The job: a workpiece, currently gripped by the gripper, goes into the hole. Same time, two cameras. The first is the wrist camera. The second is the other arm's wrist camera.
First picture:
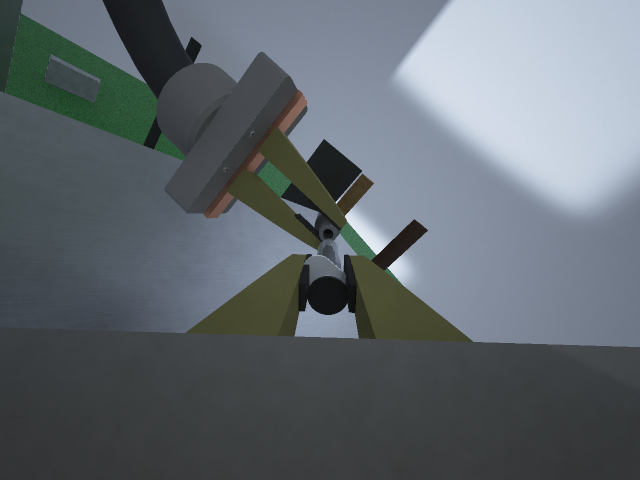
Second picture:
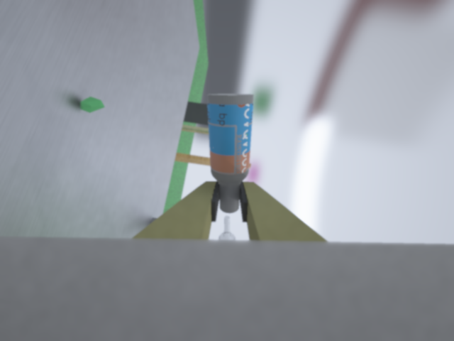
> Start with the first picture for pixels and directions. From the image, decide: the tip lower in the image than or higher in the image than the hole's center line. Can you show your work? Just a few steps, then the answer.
Tip at [328, 241], hole at [327, 234]
Gap along the axis ≈ 11.2 mm
Pushed straight in, it lands at [328, 237]
Its miss has a component of 3.3 px down in the image
Scale that way ≈ 1.26 px/mm
Offset = 3.3 / 1.26 = 2.6 mm
=> lower
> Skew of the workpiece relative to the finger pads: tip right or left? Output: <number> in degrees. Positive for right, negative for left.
0
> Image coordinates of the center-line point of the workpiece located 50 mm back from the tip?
[328, 265]
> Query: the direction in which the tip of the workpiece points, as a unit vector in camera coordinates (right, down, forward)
[0.04, -0.25, 0.97]
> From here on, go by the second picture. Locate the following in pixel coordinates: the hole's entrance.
[229, 207]
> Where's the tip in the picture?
[227, 217]
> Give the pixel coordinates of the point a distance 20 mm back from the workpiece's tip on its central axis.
[226, 236]
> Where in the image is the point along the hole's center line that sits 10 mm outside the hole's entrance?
[229, 218]
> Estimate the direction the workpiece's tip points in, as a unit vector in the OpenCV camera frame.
[0.00, -0.90, -0.44]
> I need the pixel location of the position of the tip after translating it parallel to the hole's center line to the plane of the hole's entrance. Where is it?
[227, 205]
